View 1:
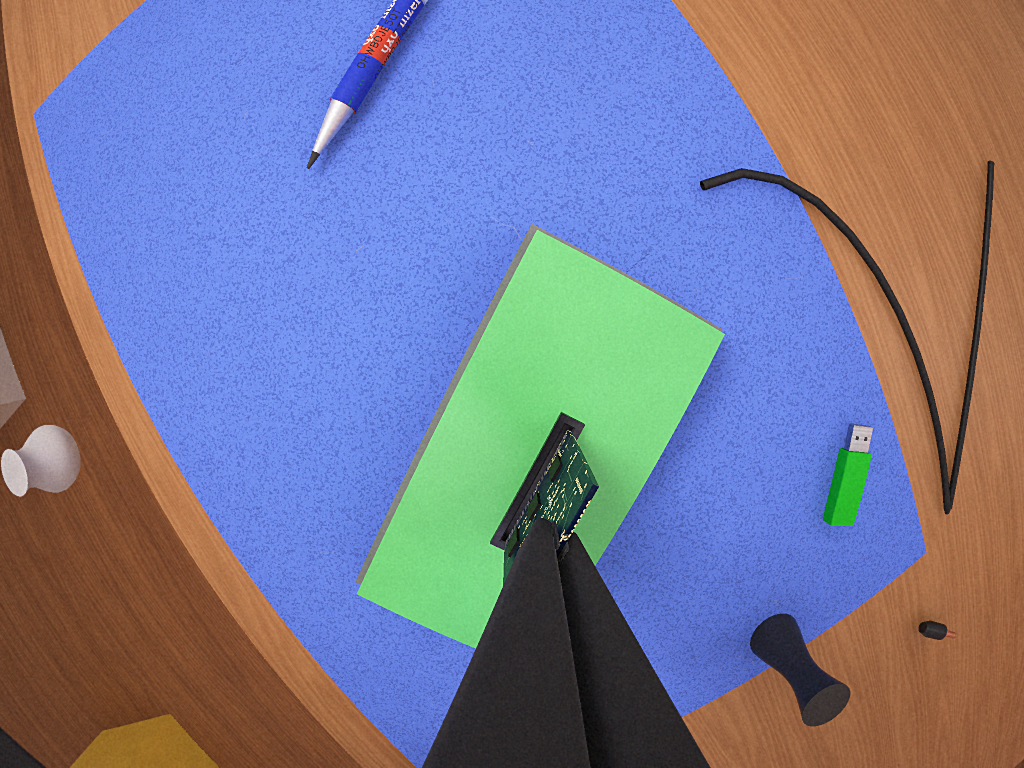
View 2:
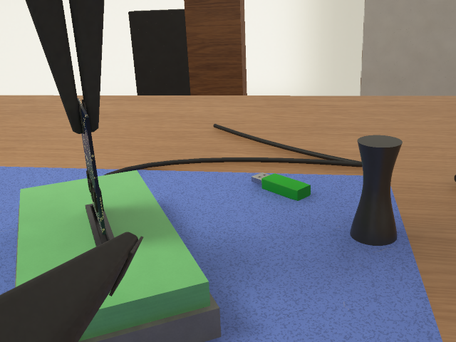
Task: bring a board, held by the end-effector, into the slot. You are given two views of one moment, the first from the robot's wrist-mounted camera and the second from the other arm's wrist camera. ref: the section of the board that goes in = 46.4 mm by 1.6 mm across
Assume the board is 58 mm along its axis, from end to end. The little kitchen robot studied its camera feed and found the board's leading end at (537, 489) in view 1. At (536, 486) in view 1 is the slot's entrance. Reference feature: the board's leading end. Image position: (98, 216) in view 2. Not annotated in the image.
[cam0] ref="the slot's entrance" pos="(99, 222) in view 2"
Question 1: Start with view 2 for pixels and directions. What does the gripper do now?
It's lined up and straight, so push it straight in.
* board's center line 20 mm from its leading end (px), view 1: (540, 510)
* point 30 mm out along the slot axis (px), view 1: (540, 519)
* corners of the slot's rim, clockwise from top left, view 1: (565, 424), (573, 428), (508, 544), (501, 540)
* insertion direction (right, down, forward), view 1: [0.00, -0.14, 0.99]
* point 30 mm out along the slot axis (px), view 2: (91, 168)
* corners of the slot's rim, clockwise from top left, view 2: (91, 205), (96, 204), (108, 241), (102, 243)
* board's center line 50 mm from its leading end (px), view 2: (84, 122)
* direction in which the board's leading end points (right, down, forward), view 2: [0.04, 0.94, 0.34]
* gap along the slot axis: 3.4 mm
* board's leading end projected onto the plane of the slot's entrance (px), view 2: (99, 222)
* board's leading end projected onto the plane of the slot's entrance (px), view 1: (536, 485)
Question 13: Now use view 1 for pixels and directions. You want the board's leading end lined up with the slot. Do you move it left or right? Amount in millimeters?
left, 0.2 mm
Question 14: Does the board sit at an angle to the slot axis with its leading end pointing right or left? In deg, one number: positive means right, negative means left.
-0.1
